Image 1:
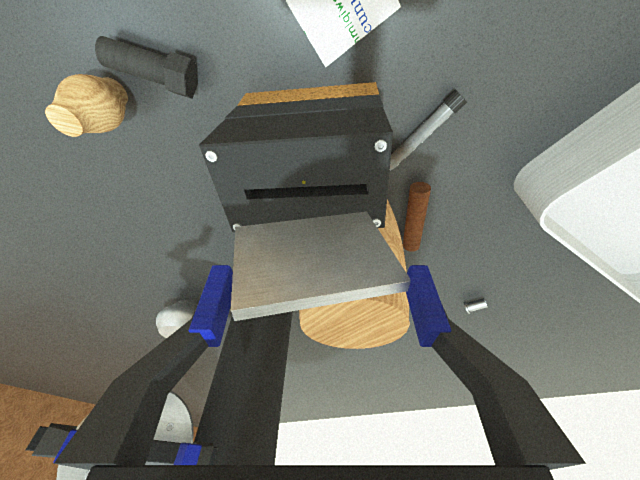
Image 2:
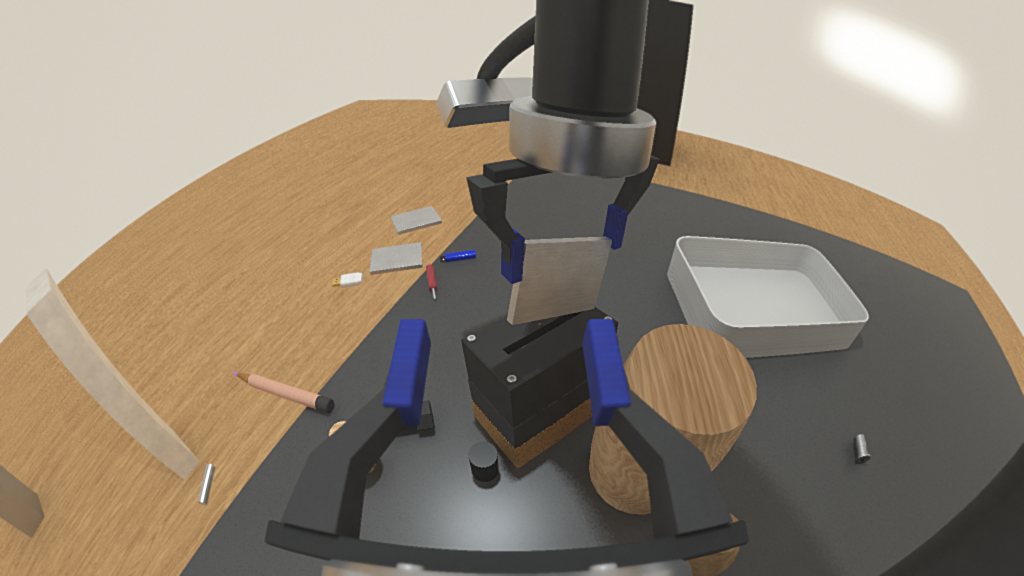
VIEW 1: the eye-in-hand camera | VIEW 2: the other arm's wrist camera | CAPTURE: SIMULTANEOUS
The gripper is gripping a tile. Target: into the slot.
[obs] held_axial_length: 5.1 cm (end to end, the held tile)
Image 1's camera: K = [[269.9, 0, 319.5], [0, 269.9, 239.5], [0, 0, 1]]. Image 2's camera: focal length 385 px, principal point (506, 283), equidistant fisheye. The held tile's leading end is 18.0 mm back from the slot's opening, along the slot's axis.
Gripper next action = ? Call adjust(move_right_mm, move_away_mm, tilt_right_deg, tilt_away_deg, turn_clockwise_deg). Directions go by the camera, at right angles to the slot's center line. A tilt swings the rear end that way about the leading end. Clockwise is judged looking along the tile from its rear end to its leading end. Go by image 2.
adjust(-5.3, 5.7, -11, -11, -5)
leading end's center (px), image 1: (303, 223)
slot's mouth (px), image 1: (305, 192)
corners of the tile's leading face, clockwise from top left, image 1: (235, 226), (366, 211), (365, 220), (237, 236)
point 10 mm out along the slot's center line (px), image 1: (303, 202)
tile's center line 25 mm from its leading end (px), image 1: (313, 255)
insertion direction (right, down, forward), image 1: [0.06, -0.65, 0.75]
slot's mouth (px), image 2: (545, 329)
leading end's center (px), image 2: (553, 314)
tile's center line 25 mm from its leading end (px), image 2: (561, 279)
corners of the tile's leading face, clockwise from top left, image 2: (506, 320), (588, 305), (594, 309), (512, 325)
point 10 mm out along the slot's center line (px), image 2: (545, 318)
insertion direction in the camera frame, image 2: [0.06, 0.82, 0.58]
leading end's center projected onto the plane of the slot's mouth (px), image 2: (553, 334)
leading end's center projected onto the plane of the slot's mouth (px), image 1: (307, 204)
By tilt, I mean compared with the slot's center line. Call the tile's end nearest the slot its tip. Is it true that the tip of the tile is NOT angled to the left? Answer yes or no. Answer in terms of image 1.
no
